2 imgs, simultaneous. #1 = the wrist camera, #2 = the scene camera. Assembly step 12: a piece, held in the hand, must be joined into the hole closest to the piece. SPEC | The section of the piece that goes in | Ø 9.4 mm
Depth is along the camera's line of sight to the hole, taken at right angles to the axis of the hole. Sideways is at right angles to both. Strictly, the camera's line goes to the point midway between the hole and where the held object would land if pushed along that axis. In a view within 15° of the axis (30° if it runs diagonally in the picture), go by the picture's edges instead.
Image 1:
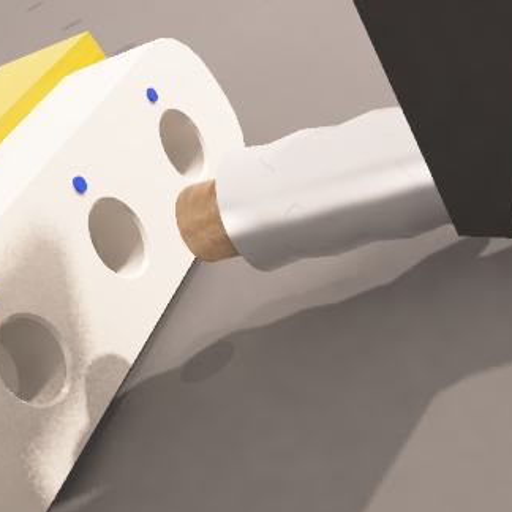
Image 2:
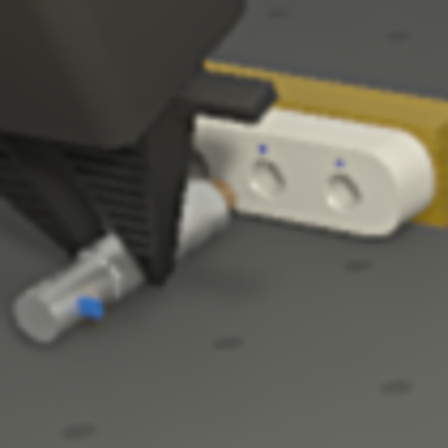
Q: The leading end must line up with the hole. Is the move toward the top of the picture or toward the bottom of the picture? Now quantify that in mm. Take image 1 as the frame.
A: up, 1 mm
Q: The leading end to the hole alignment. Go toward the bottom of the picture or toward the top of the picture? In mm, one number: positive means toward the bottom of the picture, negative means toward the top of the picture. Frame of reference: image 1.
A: -1
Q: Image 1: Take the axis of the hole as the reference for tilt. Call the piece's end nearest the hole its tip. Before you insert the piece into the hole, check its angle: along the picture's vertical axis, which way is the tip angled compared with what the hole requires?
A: Up
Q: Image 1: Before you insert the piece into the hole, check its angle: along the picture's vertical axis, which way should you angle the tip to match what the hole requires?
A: Down
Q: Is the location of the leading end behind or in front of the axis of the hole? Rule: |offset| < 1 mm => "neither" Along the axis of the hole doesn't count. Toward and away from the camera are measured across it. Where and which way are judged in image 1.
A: in front
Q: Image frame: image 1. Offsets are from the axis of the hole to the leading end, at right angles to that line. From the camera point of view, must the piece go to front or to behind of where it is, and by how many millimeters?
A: To behind, 3 mm
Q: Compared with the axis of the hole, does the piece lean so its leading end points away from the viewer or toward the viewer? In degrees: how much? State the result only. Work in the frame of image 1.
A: toward, 1 deg
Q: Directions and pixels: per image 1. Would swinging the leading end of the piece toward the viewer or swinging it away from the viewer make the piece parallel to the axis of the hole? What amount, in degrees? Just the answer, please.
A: away, 1 deg
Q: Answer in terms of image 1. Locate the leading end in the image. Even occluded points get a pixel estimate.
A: (199, 224)
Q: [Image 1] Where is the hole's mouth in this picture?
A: (120, 237)
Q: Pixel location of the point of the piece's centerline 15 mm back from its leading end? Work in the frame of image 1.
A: (309, 196)
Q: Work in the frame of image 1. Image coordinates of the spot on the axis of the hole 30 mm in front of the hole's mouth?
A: (323, 171)
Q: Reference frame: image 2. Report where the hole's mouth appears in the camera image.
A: (266, 178)
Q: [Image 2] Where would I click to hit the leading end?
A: (222, 195)
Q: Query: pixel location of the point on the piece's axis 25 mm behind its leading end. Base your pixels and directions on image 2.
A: (160, 235)
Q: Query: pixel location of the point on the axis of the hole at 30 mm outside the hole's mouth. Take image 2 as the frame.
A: (194, 220)
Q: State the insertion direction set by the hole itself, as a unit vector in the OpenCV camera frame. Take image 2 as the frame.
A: [0.40, -0.40, 0.82]
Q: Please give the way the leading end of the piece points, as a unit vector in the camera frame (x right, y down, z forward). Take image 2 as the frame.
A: [0.40, -0.45, 0.80]
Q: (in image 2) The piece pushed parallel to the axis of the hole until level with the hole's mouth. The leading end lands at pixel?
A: (254, 176)
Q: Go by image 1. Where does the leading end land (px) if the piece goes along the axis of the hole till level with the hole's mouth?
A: (108, 253)
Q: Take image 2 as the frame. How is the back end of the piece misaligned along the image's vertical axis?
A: Tilted down
